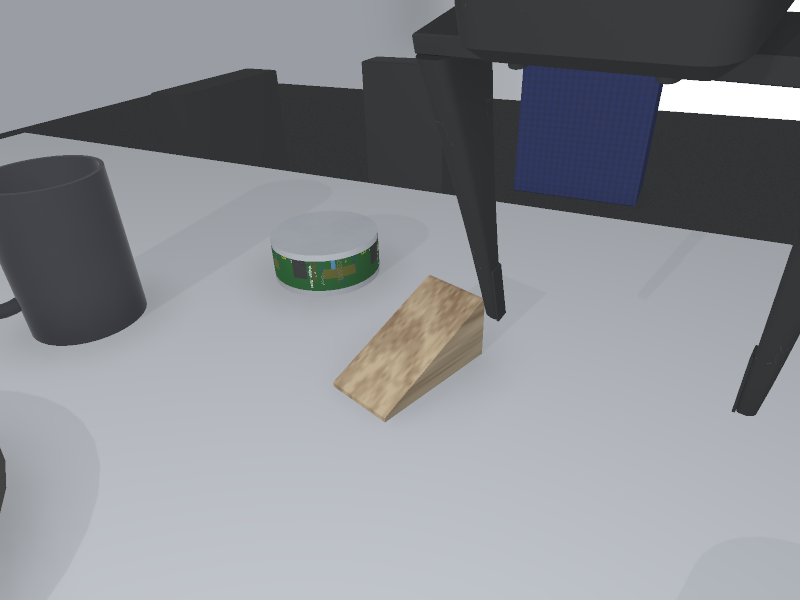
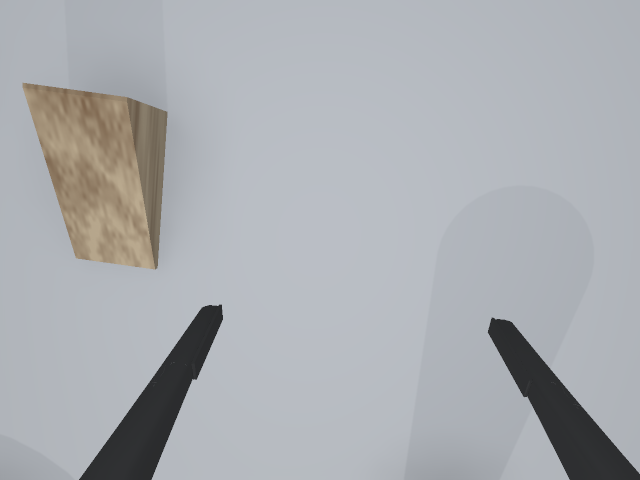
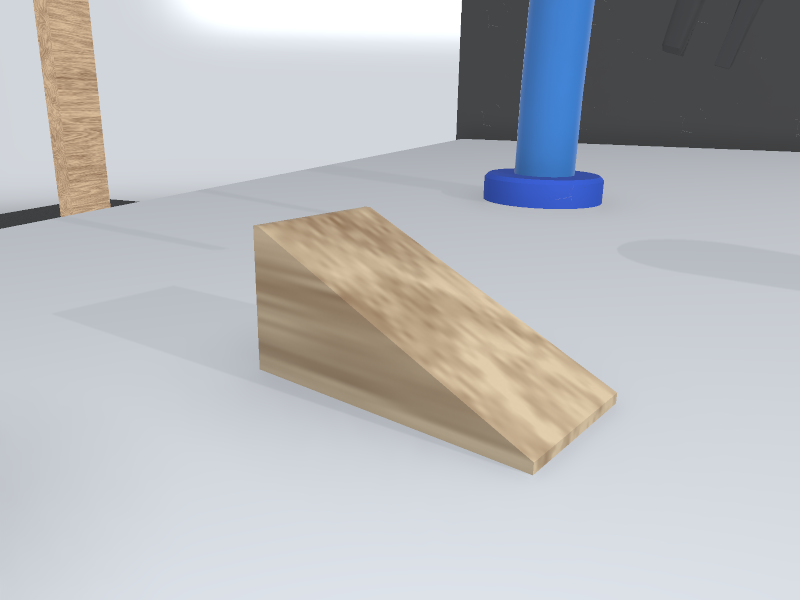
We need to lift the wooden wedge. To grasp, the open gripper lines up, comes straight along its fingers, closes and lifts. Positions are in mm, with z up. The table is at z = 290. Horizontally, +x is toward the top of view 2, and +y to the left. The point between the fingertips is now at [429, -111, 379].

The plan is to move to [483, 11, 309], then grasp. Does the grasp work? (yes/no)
yes

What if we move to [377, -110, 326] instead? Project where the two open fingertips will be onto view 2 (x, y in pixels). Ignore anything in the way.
[253, 375] and [434, 384]

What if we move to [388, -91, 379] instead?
[170, 422] and [420, 436]
